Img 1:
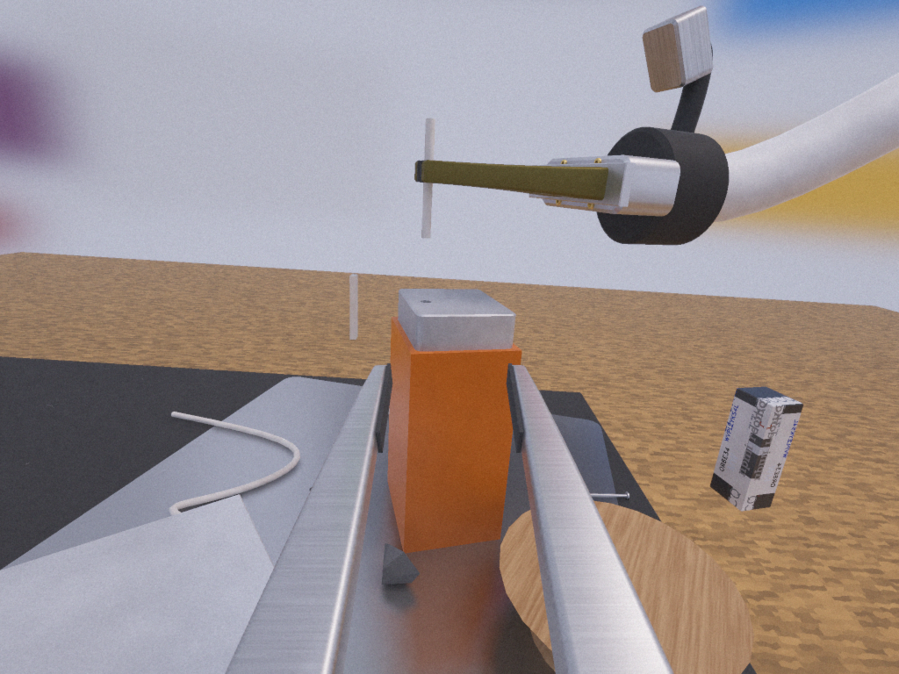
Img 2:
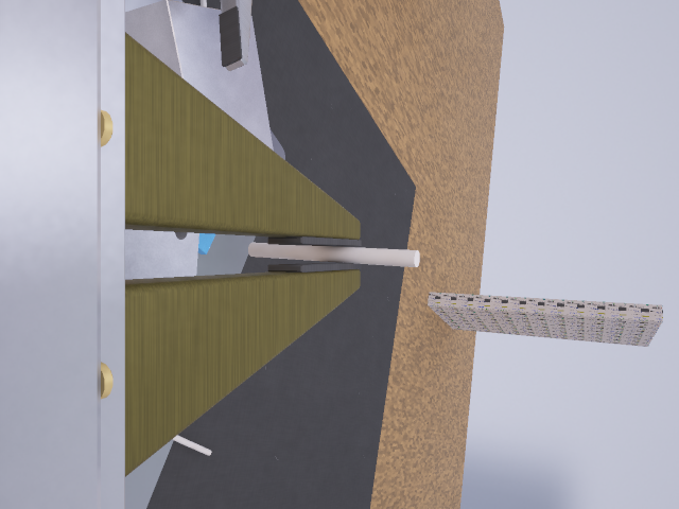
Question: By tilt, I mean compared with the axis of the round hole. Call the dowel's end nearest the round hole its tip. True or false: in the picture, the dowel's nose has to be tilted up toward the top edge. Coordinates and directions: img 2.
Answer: False
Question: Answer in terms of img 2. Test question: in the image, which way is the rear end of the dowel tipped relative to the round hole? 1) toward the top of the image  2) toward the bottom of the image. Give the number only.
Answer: 2
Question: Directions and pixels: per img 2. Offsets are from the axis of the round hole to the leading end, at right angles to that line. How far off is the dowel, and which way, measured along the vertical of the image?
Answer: 6 mm toward the bottom
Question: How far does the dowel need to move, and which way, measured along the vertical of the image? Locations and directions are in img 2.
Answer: 6 mm toward the top
